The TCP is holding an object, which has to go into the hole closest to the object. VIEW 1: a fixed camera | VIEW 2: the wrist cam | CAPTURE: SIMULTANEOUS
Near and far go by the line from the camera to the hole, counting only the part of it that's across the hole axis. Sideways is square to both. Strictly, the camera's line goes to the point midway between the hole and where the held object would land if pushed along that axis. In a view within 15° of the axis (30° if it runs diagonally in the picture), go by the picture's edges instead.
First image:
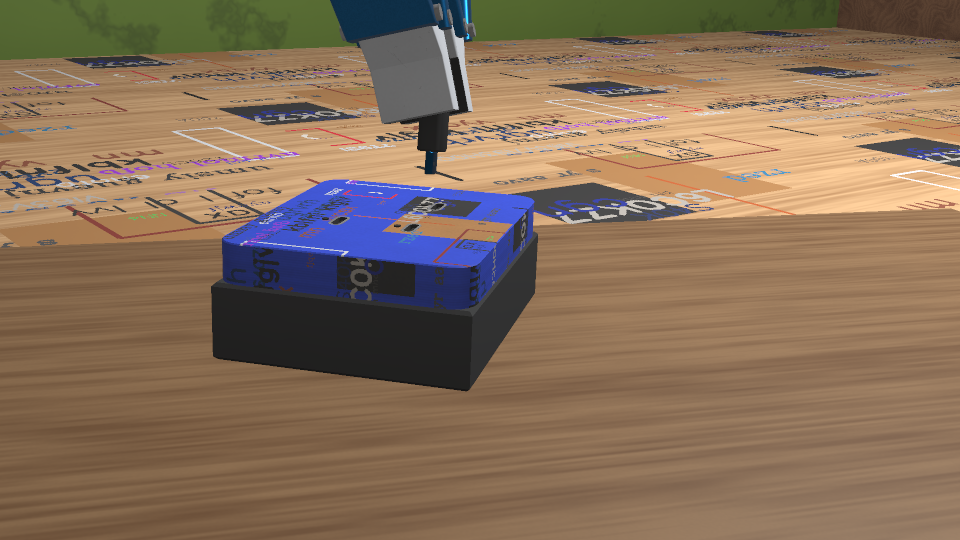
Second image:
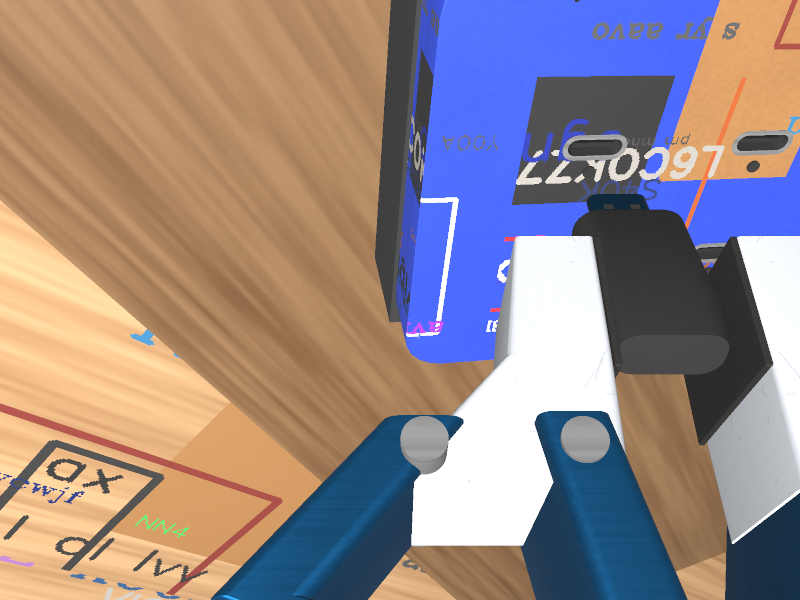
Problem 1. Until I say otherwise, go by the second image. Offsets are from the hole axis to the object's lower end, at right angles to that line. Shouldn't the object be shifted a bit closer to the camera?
Yes
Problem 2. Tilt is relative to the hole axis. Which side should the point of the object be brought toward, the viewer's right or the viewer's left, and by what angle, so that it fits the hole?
The viewer's left, 7°
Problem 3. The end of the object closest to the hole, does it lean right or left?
It leans right.
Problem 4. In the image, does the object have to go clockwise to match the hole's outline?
Yes.
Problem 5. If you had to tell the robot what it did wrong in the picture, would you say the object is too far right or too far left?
I'd say it's too far left.
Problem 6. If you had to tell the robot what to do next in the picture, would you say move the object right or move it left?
I'd say move it right.
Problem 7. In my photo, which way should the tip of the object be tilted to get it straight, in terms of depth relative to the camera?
Toward the camera
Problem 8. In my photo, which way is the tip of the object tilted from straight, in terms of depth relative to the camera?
Away from the camera
